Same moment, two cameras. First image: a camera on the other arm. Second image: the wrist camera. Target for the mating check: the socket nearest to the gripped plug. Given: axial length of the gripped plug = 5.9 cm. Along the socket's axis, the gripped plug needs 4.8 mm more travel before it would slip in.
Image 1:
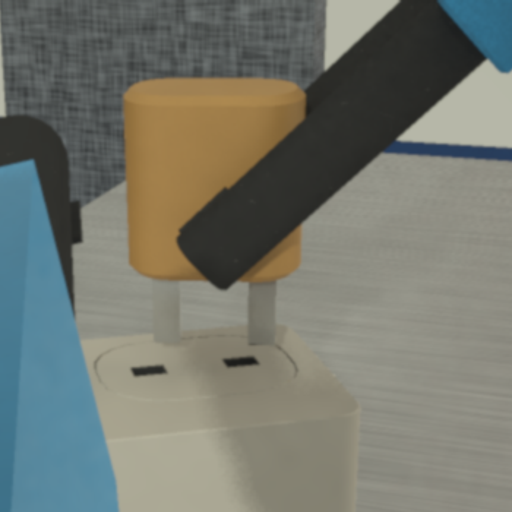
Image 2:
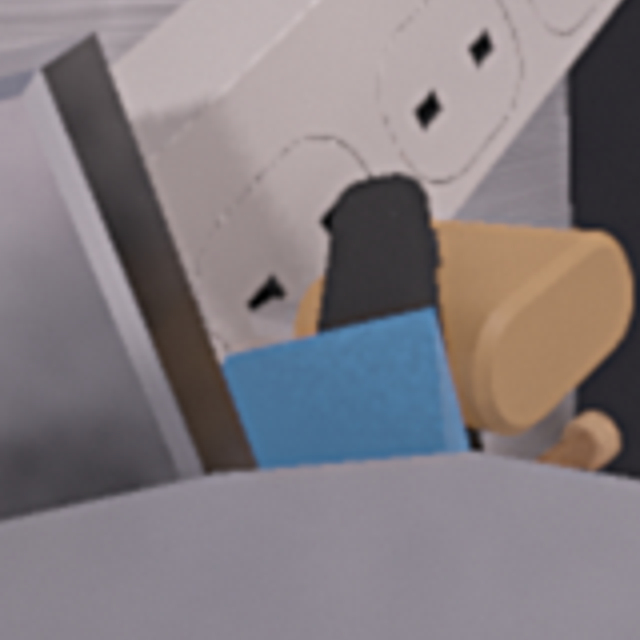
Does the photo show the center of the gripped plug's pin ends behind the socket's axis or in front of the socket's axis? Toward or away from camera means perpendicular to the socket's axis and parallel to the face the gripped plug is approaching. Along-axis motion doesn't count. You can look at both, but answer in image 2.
In front
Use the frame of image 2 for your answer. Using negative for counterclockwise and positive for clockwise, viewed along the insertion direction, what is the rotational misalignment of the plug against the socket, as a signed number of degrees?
+19°
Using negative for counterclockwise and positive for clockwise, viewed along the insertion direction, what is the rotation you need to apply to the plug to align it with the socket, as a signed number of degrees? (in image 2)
-19°
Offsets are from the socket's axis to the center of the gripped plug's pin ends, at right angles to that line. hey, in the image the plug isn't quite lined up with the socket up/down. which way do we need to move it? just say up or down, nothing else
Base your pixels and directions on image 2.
up
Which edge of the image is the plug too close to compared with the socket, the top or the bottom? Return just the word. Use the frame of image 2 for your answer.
bottom
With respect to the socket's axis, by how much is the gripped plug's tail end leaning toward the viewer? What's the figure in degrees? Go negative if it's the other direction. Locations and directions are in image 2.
1
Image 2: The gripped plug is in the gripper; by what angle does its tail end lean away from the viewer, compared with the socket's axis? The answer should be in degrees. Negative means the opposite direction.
-1
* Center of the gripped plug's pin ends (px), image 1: [214, 341]
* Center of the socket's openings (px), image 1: [195, 366]
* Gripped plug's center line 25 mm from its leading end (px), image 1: [214, 239]
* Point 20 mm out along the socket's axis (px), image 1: [194, 284]
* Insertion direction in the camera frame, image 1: [0.02, 0.92, 0.40]
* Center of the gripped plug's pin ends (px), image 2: [308, 287]
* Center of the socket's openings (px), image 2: [303, 256]
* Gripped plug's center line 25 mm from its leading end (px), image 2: [402, 303]
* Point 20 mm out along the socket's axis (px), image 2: [375, 270]
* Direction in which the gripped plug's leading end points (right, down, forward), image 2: [-0.75, -0.08, 0.66]
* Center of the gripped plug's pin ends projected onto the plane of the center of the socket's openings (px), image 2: [291, 283]
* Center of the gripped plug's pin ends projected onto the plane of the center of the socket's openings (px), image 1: [214, 360]
